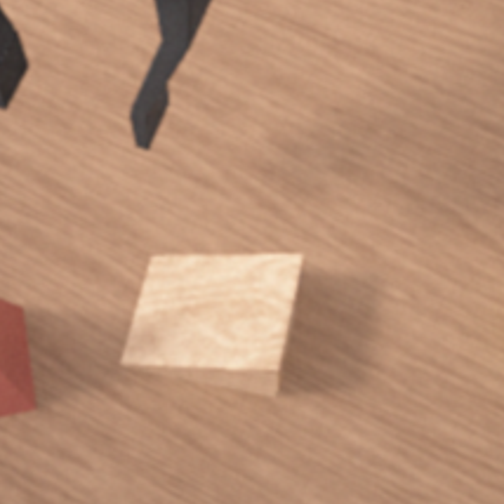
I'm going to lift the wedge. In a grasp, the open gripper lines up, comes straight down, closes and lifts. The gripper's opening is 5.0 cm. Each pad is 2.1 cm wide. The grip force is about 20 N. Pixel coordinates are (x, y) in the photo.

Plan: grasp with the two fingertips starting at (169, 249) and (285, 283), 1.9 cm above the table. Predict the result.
A finger hits the wedge on the way in.
